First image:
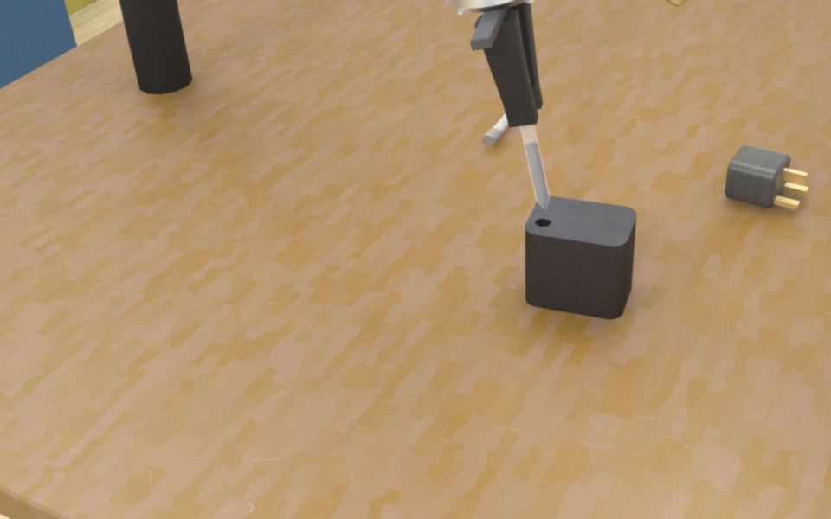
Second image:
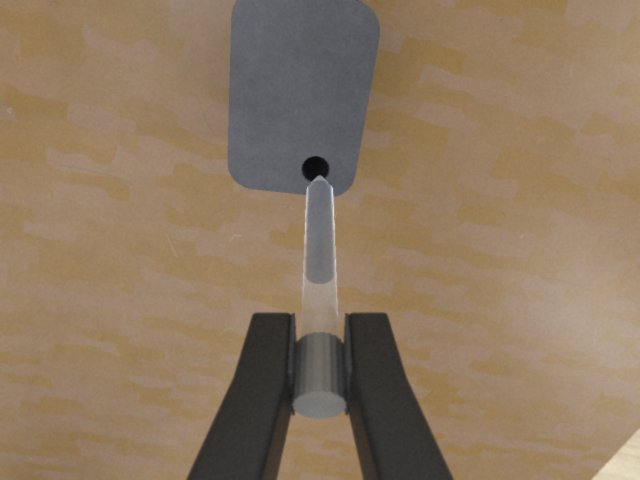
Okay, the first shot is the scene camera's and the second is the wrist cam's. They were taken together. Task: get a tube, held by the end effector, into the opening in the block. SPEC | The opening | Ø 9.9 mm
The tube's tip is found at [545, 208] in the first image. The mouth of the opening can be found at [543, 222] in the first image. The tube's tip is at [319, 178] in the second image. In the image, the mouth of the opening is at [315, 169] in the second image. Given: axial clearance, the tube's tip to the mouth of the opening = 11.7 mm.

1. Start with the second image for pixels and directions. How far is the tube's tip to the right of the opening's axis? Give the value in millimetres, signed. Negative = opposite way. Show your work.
Tip at [319, 178], opening at [315, 169]
Gap along the axis ≈ 11.7 mm
Pushed straight in, it lands at [319, 166]
Its miss has a component of 3.9 px to the right
Scale that way ≈ 2.71 px/mm
Offset = 3.9 / 2.71 = 1.4 mm
Final answer: 1.4
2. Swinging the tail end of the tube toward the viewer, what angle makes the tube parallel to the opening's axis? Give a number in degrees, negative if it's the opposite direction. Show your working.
If it were straight, the tube would be seen about 22° from end-on
It's seen about 33° from end-on
Its tail end leans 33 - 22 = 11° away from the viewer, so its tip points toward the viewer
Final answer: 11
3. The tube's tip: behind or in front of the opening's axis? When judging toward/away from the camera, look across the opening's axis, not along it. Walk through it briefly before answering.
The second image: tip at [319, 178], opening at [315, 169]
The first image: tip at [545, 208], opening at [543, 222]
Let g be the gap along the axis, d the offset away from the second image's camera, and s the offset to the right in the second image
s ≈ 1.4 mm
In the second image it looks 2.9 mm out along the axis: 0.36 g + 0.93 d - 0.01 s = 2.9
In the first image it looks 8.9 mm out along the axis: 0.83 g + 0.05 d - 0.55 s = 8.9
Solving: g = 11.7 mm, d = -1.4 mm
Final answer: in front
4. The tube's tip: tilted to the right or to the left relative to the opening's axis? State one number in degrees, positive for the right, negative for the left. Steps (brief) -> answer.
Tip at [319, 178]
50 mm back along its center line: [319, 283]
If it were straight, that would be at [323, 254]
The difference has a component of 5.5 px to the left
At about 3.91 px/mm, that's 5.5 / 3.91 = 1.4 mm
Its tail end leans asin(1.4 / 50) = 2° that way, so its tip points to the right
Final answer: 2
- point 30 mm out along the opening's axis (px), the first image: [543, 183]
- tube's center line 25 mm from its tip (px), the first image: [537, 175]
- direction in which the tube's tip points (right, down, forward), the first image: [0.25, 0.82, 0.51]
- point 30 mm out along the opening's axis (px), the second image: [316, 204]
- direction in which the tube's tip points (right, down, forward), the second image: [0.00, -0.65, 0.76]
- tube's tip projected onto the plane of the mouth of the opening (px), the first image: [545, 223]
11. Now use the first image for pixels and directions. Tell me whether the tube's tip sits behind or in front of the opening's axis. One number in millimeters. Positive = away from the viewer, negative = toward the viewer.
-1.5
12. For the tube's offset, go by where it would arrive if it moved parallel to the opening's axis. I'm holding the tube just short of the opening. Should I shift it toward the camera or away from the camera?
I should shift it away from the camera.
